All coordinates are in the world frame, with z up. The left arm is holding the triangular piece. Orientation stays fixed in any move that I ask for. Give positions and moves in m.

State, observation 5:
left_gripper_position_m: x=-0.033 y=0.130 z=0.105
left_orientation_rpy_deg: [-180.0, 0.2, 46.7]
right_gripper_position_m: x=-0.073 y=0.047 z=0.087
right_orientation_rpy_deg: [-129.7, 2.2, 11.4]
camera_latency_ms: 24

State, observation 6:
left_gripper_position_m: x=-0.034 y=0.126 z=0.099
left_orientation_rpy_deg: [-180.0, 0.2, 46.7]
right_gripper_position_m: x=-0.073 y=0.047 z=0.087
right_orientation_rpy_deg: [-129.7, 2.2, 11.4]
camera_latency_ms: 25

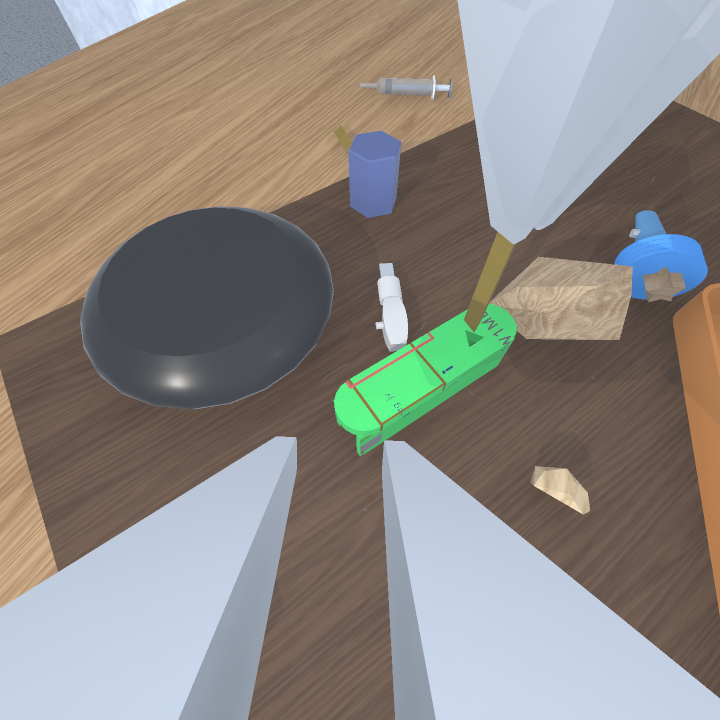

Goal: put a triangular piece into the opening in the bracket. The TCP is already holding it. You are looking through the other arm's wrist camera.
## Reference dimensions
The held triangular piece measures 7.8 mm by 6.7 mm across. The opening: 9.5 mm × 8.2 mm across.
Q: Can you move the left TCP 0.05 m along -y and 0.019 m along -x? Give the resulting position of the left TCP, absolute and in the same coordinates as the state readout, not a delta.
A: x=-0.053 y=0.076 z=0.099
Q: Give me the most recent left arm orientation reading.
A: [-180.0, 0.2, 46.7]
